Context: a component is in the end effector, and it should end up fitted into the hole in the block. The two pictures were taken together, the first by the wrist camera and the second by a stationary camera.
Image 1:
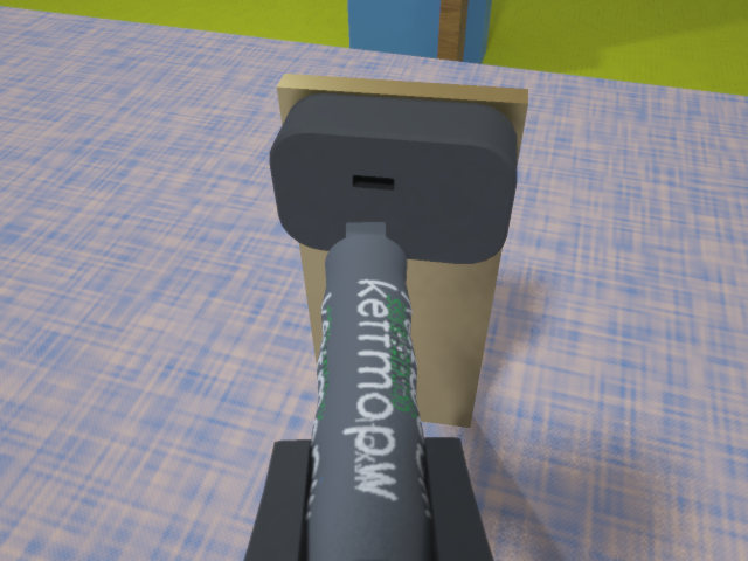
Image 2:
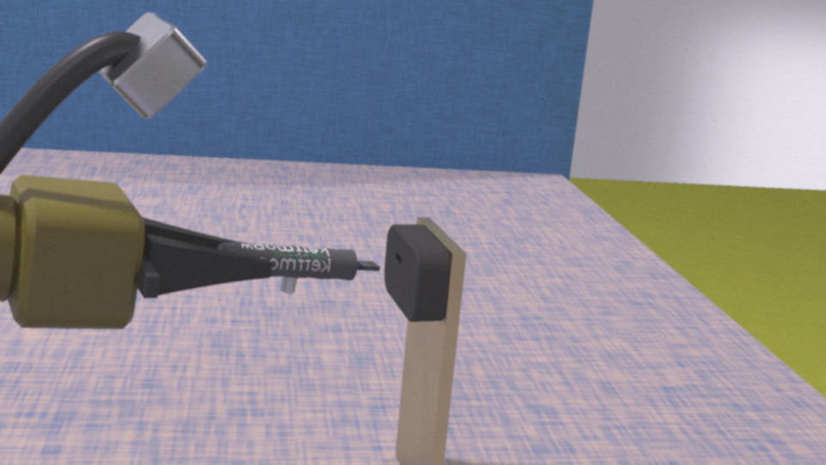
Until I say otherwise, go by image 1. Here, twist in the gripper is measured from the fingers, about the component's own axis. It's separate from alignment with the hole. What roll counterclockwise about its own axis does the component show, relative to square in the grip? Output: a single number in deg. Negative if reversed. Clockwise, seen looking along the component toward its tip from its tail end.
0
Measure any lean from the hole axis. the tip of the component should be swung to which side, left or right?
right
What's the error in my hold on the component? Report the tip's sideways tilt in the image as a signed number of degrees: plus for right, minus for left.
-8°
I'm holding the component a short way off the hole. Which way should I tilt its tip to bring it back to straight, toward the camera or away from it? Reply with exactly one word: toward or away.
toward
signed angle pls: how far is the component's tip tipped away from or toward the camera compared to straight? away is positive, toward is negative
+9°
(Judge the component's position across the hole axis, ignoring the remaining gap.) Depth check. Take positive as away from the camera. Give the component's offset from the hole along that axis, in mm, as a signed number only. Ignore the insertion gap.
+4.1
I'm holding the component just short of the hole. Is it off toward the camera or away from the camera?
It's off away from the camera.
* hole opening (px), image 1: [373, 182]
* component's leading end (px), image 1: [365, 226]
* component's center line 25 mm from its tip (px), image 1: [366, 289]
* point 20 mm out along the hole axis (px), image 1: [359, 233]
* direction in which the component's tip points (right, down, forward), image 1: [-0.02, -0.62, 0.78]
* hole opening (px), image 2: [398, 258]
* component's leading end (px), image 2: [376, 266]
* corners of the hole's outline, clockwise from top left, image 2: [396, 252], [401, 258], [401, 265], [395, 258]
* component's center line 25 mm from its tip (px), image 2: [335, 264]
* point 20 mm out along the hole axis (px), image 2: [363, 259]
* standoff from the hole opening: 12.5 mm
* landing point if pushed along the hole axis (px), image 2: [398, 265]
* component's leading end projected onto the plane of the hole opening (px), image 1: [373, 195]
